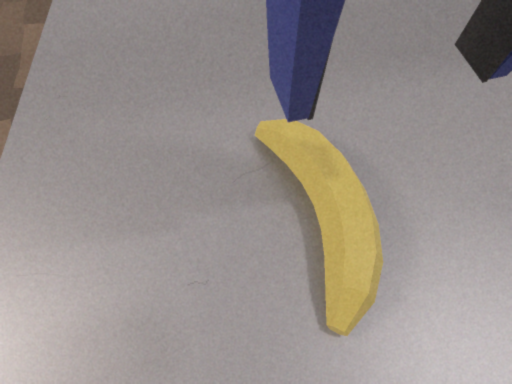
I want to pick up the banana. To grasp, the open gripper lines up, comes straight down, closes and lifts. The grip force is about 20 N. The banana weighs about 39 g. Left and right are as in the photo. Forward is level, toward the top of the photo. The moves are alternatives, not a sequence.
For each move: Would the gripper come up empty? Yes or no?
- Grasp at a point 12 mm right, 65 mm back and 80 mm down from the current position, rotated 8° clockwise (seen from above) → Yes
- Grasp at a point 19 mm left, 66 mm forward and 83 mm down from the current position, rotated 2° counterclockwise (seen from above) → Yes
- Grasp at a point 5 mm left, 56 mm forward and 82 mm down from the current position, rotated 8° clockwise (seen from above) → Yes
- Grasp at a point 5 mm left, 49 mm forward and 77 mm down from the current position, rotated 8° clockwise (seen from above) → Yes
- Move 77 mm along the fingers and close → No
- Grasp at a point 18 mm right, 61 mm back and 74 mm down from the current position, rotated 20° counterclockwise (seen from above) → Yes
